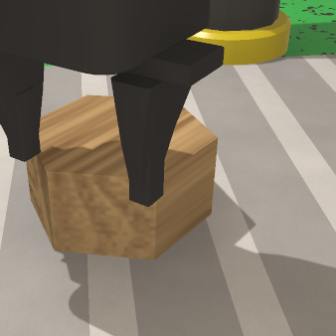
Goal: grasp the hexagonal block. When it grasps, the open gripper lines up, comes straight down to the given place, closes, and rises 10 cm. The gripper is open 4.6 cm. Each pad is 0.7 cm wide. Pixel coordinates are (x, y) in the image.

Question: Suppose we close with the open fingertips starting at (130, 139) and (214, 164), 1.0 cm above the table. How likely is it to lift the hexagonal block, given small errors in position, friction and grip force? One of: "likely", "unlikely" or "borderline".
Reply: unlikely
